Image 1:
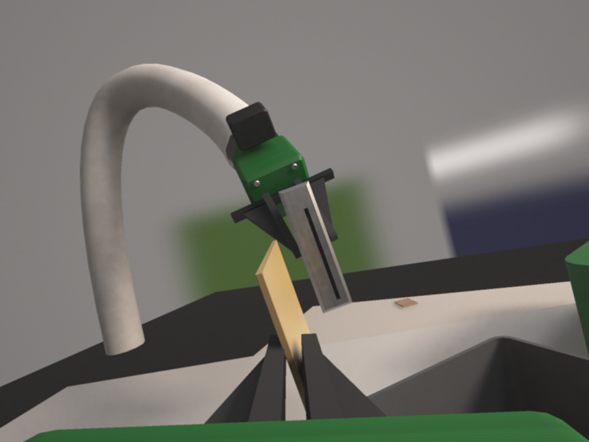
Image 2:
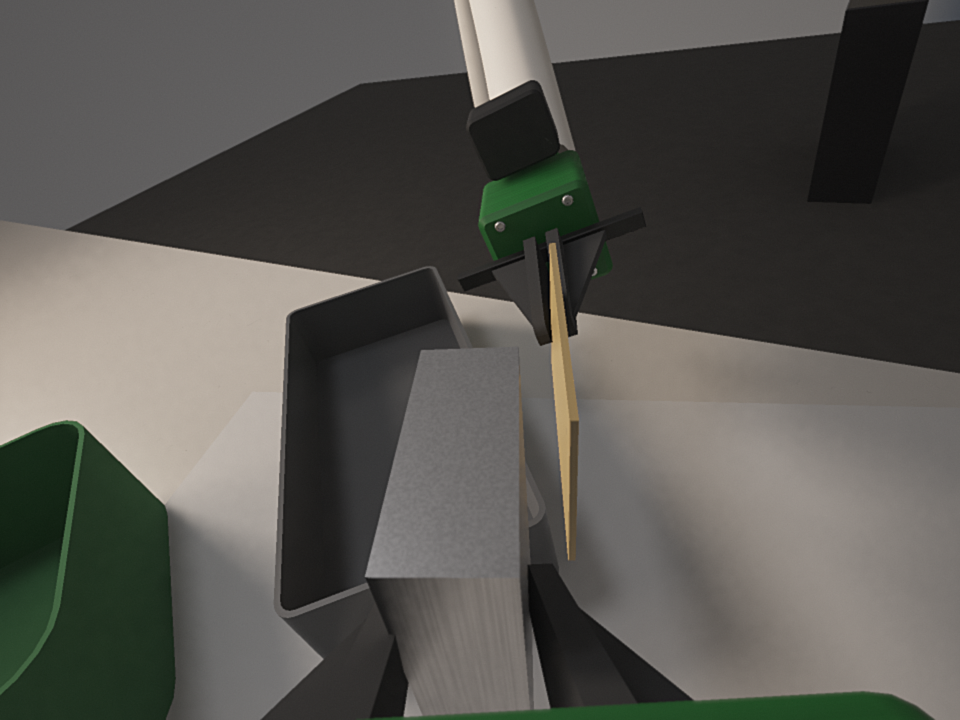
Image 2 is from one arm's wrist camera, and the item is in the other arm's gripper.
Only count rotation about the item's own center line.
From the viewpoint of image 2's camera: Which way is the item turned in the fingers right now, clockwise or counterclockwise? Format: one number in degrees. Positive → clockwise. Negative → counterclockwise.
+18.1

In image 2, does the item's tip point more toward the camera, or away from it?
Toward
